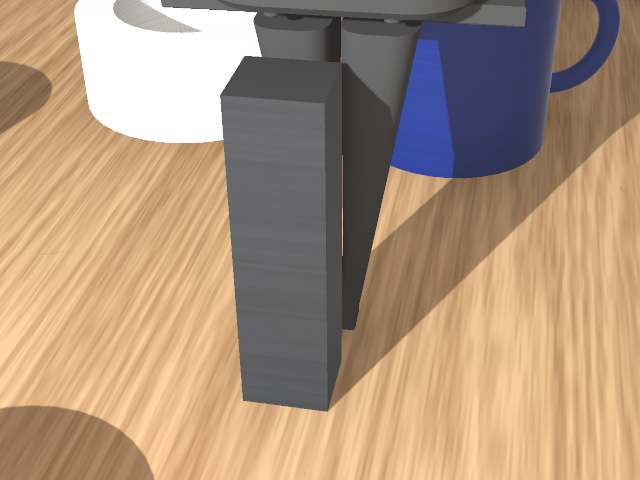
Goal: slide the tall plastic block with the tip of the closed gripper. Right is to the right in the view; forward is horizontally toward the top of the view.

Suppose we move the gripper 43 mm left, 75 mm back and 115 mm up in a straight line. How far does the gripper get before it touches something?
About 1 mm
